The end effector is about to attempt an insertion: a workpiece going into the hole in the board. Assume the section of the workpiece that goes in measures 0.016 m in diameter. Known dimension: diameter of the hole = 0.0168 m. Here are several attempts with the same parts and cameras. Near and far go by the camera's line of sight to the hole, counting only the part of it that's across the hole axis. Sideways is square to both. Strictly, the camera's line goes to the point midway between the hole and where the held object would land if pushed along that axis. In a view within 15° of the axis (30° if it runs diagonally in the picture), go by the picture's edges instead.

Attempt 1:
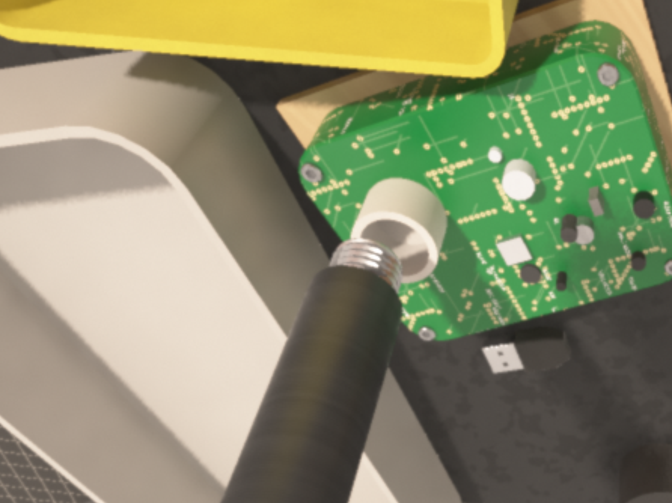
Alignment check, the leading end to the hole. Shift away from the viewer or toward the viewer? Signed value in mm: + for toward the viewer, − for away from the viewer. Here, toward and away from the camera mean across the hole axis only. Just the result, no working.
-1.1

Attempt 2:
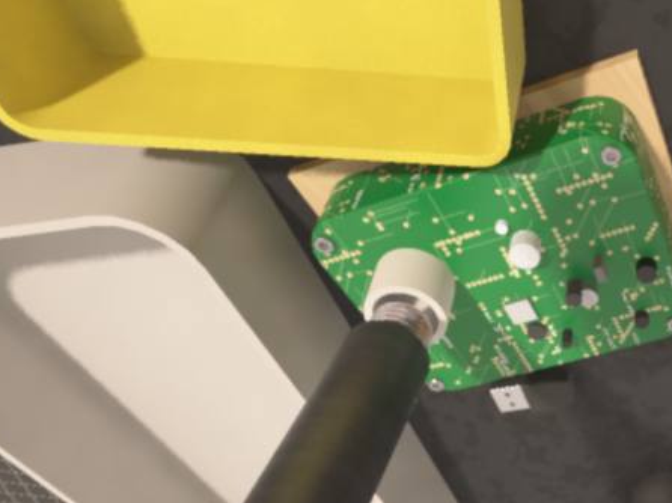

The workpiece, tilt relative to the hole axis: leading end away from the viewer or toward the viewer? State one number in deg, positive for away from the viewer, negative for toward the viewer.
11

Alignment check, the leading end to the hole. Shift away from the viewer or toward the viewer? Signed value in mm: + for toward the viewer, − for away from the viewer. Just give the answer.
0.0

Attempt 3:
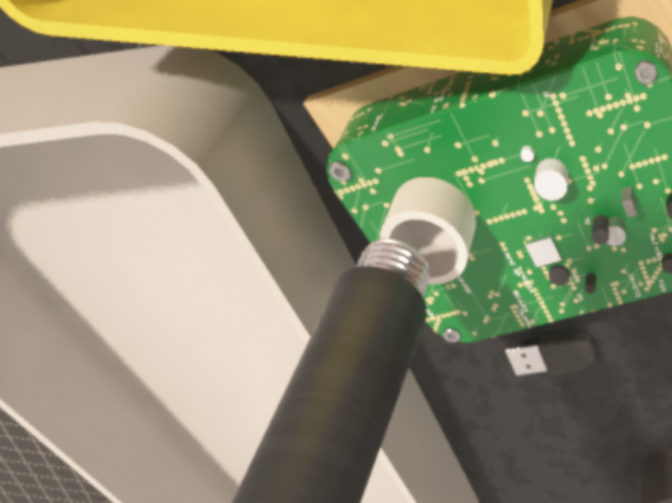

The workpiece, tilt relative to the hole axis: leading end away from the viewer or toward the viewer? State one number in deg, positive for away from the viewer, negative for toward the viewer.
-1

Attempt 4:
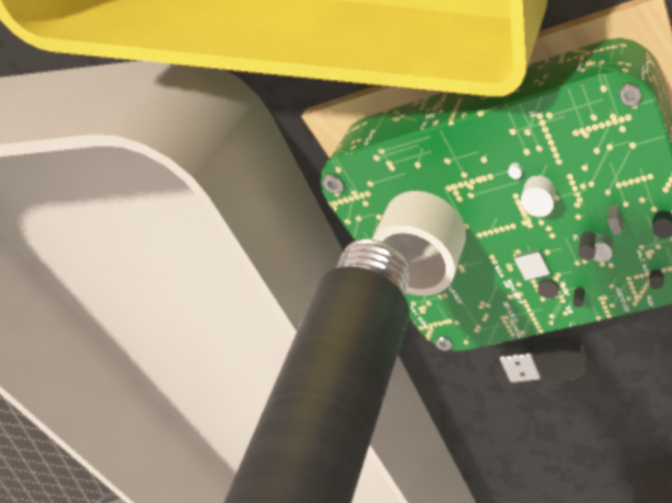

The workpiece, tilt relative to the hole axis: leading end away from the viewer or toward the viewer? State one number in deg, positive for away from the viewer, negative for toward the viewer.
2

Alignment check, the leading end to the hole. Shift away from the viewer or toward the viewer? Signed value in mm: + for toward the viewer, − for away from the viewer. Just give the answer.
-1.2

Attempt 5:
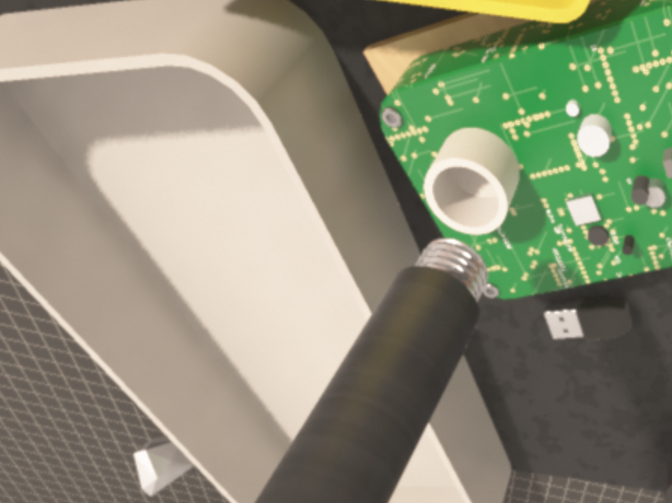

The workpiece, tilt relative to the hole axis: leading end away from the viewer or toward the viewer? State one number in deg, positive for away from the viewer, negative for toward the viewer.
-3

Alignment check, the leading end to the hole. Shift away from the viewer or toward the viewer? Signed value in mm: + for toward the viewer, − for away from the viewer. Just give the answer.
2.6

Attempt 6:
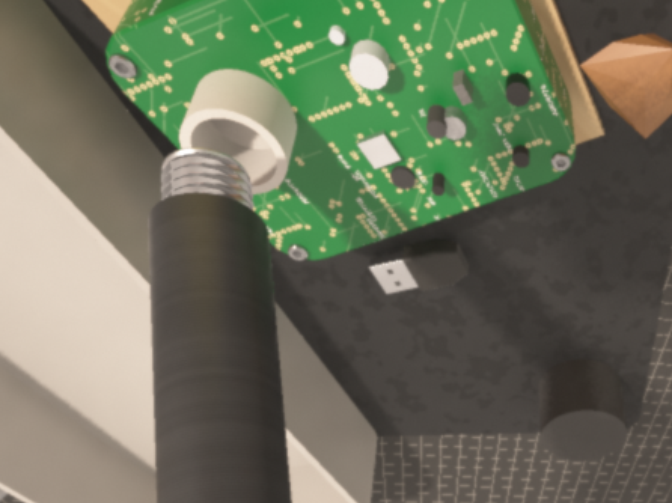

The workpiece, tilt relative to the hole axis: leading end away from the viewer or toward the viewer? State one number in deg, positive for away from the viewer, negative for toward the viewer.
-3

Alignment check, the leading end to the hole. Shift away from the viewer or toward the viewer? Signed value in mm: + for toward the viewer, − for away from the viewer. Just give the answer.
-4.2

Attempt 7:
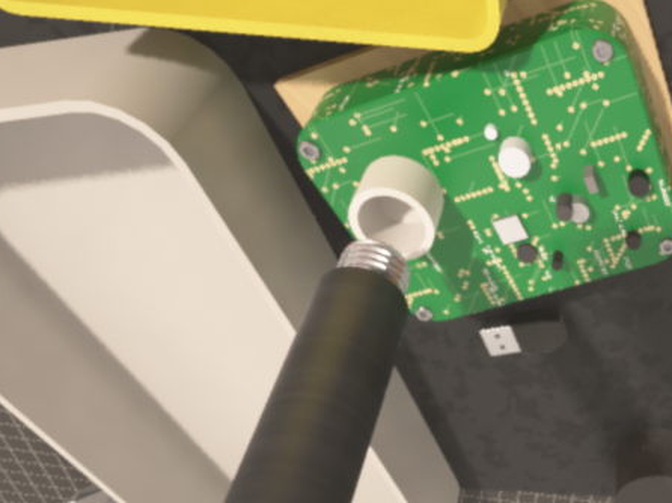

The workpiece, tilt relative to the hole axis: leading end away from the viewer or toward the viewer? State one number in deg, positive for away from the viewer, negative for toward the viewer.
0

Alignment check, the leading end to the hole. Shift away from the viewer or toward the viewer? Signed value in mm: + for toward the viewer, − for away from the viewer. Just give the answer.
0.0

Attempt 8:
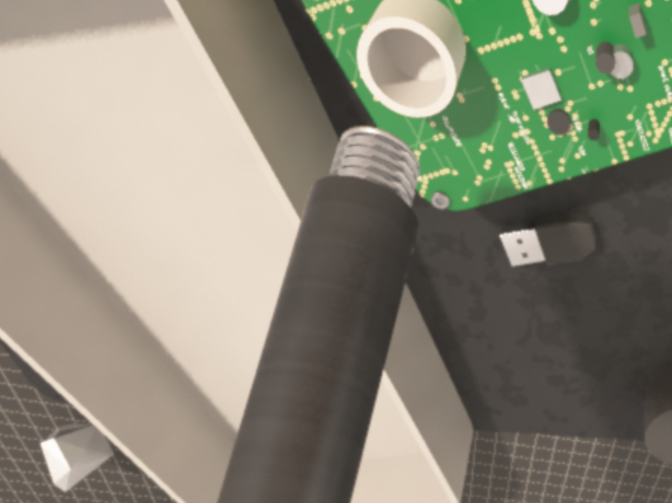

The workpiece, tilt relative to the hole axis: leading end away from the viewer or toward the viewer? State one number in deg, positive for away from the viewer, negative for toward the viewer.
-19

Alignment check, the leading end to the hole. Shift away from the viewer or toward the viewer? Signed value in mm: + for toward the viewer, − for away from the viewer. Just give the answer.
5.7
